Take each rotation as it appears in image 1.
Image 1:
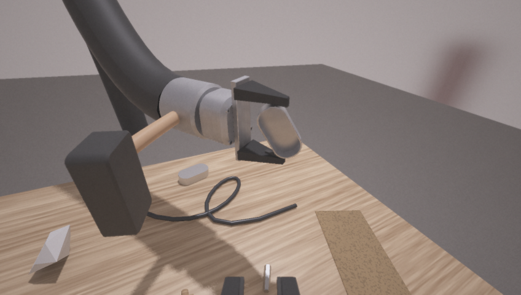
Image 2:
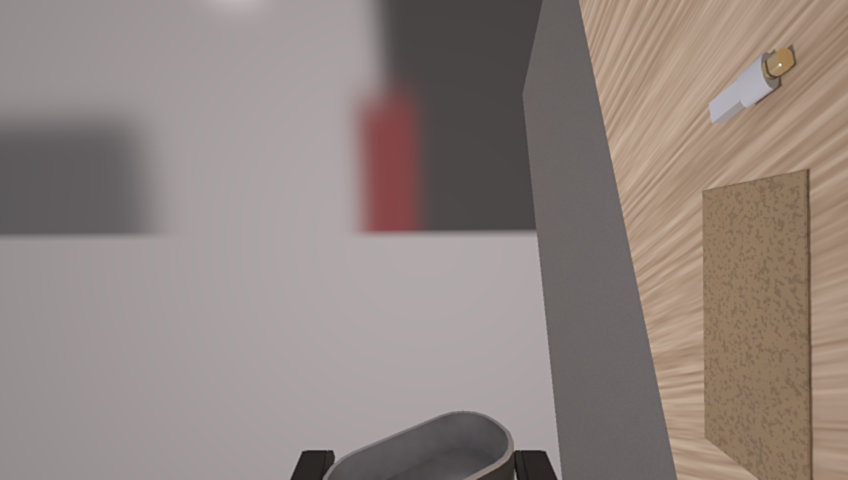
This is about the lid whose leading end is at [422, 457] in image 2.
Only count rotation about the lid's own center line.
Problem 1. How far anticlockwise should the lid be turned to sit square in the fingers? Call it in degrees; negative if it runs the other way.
-30

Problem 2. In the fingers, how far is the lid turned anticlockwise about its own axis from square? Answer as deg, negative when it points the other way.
30
